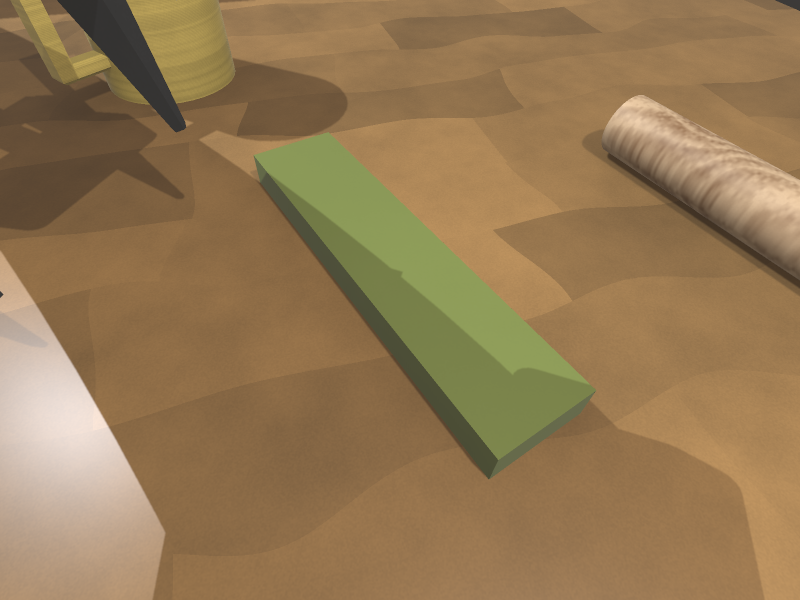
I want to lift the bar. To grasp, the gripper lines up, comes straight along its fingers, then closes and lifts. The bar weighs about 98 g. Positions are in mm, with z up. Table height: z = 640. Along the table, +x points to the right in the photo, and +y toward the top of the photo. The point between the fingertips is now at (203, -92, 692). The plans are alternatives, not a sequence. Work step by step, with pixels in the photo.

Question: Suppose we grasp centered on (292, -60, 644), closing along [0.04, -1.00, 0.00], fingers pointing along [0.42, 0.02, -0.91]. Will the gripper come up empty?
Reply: Open fingertips: (394, 189) and (400, 320)
Their height above the table: 4 mm
Way in: a finger hits the bar at (380, 301).
Answer: Yes.

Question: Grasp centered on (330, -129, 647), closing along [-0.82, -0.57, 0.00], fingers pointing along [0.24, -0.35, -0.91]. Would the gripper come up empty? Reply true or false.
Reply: Open fingertips: (412, 452) and (591, 330)
Their height above the table: 7 mm
Way in: clear.
The fingers overlap it by 11 mm from their tips.
Width at the pads: 39 mm
Once gripped, the pads press on it head-on.
Weight: about 98 g
Center of mass: (388, 261)
The pads can hold that.
Answer: false
